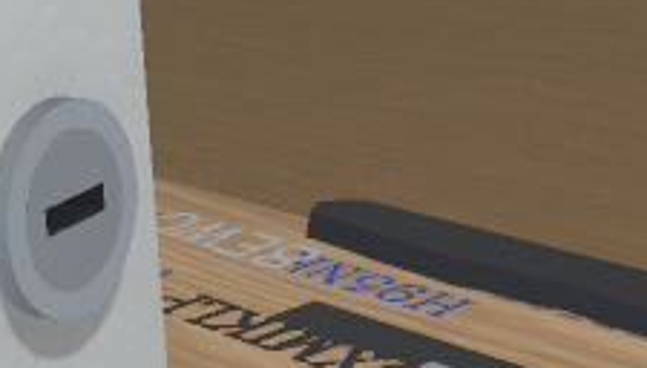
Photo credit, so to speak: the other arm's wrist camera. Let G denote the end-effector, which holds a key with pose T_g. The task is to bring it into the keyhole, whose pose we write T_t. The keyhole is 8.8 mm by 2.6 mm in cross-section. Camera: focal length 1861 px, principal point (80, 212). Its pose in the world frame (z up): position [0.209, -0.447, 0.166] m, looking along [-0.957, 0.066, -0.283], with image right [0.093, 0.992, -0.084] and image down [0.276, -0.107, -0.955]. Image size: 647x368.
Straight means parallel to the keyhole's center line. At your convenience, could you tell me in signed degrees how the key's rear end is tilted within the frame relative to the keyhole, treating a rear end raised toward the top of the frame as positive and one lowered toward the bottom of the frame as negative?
-8°
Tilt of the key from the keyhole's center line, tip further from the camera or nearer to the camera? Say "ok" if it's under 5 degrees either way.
nearer
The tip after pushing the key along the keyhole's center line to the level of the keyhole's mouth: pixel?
(75, 192)
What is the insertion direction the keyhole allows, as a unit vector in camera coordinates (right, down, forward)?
[-0.81, -0.10, 0.57]
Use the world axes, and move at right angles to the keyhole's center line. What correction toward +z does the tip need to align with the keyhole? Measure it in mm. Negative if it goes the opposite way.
-2
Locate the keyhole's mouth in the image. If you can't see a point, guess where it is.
(75, 209)
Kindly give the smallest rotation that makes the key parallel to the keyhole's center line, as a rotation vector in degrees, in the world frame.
[10, -9, -14]
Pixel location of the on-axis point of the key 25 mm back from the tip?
(626, 299)
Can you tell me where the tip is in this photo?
(311, 219)
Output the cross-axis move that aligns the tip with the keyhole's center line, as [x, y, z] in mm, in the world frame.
[0.2, -0.1, -1.5]
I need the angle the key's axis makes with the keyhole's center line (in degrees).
19 degrees
